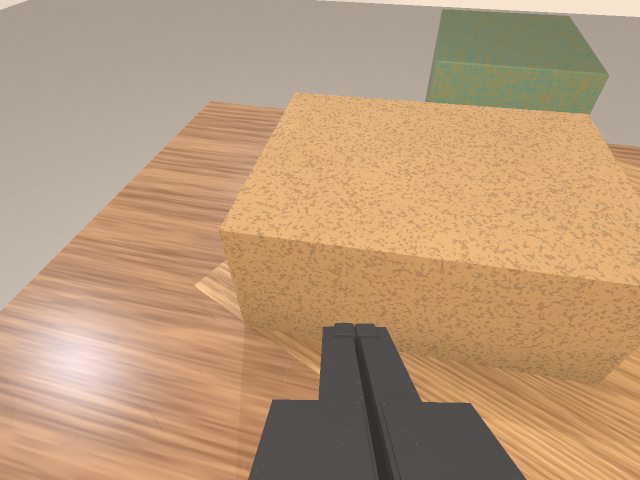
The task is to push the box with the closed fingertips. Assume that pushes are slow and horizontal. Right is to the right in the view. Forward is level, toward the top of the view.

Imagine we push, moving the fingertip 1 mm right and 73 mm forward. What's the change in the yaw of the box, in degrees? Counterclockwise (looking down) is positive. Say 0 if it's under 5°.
-10

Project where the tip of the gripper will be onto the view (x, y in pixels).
(347, 222)

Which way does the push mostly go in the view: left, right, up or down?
up

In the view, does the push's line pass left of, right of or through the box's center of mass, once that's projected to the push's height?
Left of it

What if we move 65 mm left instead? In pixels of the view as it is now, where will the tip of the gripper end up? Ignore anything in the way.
(192, 346)

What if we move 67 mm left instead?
(187, 346)

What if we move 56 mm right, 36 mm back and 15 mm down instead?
(513, 454)
